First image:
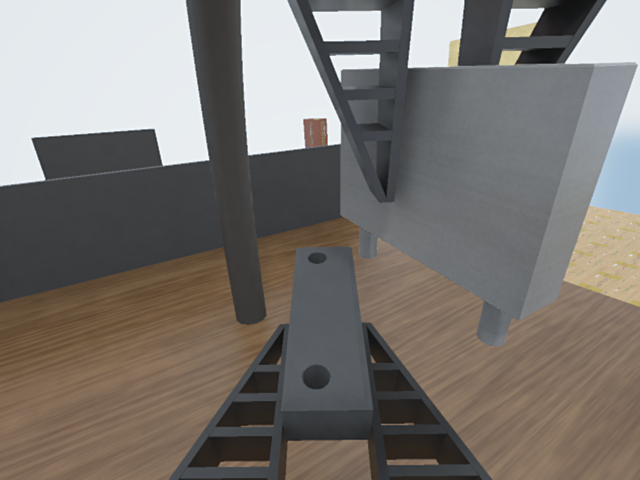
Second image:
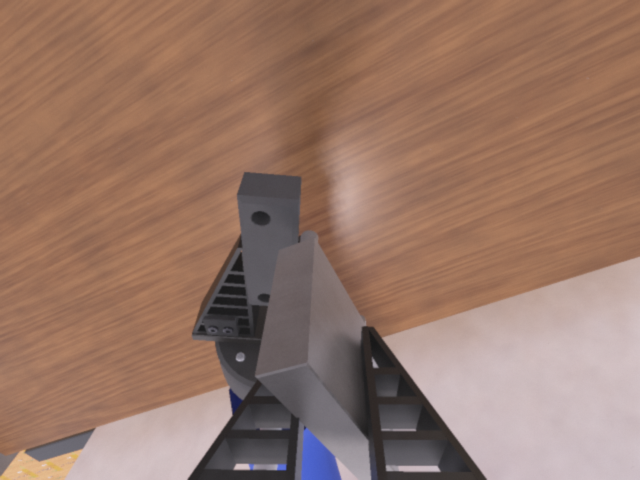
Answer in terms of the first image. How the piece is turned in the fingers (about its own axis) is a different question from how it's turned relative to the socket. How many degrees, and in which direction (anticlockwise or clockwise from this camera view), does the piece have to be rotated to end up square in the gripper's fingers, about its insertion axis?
23°, clockwise

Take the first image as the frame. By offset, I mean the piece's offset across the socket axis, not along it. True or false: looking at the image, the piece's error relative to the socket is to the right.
True

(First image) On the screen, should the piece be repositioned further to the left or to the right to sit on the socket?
It should be repositioned further to the left.

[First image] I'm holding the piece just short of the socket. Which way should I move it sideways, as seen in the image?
Left.

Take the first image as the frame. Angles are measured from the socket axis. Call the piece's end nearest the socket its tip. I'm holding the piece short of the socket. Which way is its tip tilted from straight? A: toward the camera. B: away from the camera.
A

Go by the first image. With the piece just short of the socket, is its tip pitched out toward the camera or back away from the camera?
Out toward the camera

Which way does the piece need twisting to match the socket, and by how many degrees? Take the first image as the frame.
Clockwise, 30°

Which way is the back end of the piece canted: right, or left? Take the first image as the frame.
It's canted left.

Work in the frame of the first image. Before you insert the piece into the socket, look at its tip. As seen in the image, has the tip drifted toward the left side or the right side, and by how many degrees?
The right side, 2 degrees

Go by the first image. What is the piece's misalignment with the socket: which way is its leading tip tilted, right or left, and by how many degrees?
Right, 2 degrees
